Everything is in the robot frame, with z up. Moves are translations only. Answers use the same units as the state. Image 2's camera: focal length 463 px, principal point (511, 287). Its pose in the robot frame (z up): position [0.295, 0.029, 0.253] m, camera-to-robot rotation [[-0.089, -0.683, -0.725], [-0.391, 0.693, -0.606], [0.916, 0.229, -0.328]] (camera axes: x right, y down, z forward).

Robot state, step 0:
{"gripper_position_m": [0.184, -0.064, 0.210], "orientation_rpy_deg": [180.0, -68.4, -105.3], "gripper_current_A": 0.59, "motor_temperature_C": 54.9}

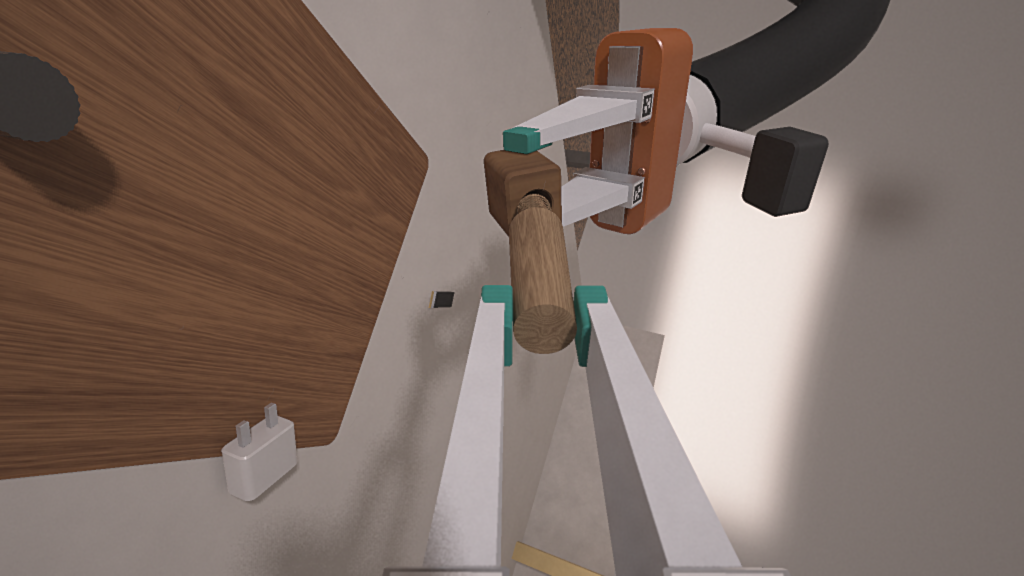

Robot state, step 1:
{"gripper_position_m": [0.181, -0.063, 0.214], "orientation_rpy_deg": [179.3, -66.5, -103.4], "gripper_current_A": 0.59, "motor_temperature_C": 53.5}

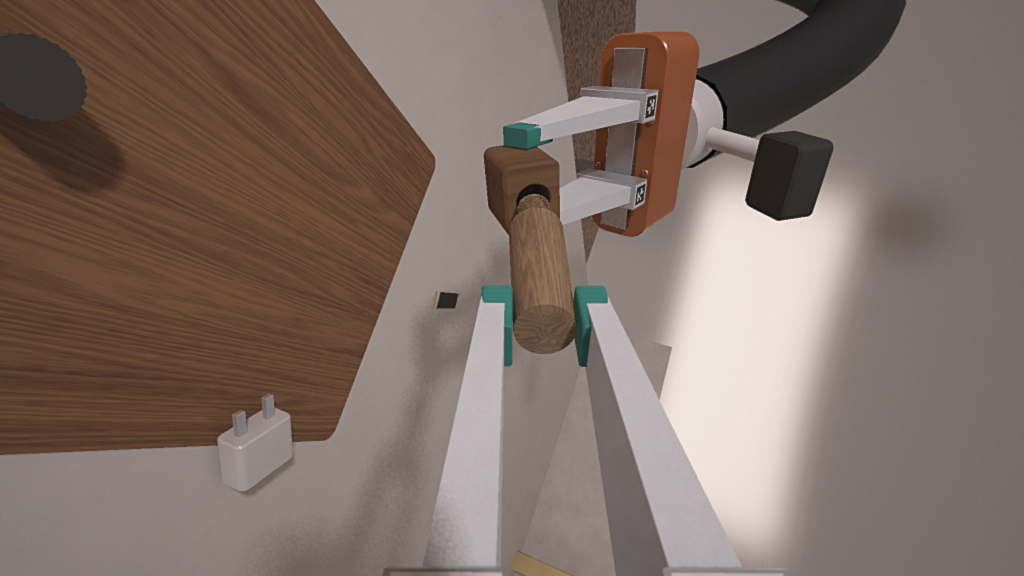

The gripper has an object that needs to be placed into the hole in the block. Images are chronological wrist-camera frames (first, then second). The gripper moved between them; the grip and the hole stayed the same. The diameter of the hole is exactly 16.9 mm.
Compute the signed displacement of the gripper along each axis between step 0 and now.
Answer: [-0.003, 0.001, 0.004]
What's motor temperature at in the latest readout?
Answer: 53.5 C
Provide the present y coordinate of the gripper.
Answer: -0.063 m
